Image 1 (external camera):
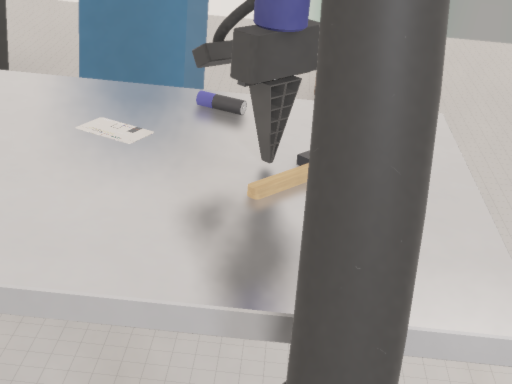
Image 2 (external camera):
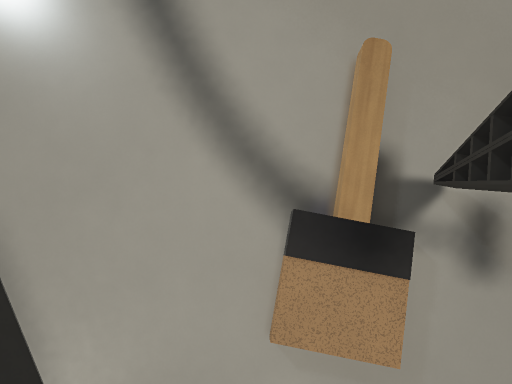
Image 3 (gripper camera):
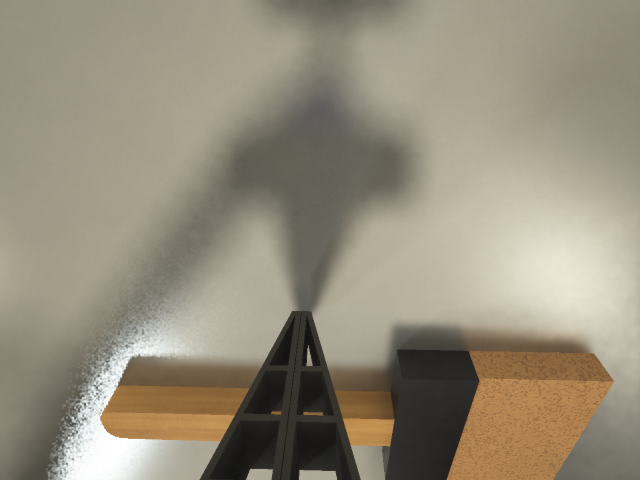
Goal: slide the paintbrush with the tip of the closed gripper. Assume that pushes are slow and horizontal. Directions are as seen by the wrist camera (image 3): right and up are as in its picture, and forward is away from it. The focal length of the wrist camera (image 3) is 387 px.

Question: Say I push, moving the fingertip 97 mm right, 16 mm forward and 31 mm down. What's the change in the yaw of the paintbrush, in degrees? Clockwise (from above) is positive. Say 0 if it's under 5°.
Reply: 42

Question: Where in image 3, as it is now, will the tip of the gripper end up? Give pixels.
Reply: [564, 398]

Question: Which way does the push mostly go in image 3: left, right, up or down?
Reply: right
